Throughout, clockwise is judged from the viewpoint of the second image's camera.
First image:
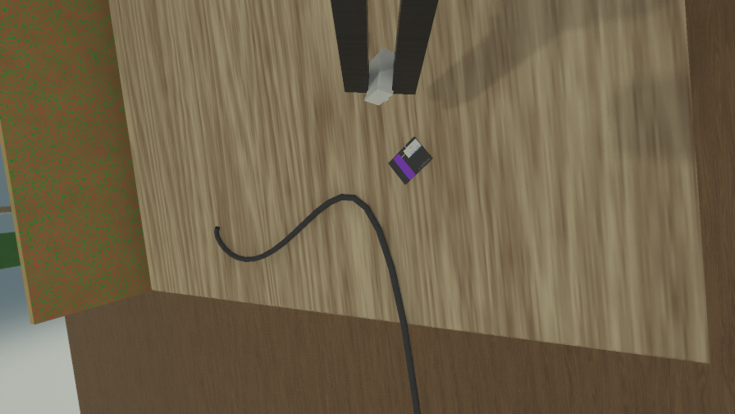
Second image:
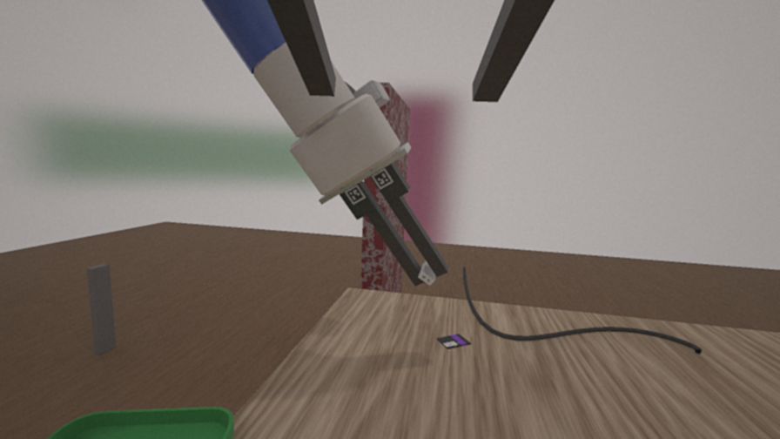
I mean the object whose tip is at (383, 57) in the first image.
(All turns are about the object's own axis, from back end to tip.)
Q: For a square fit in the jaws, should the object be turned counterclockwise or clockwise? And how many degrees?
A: 25.3 degrees clockwise
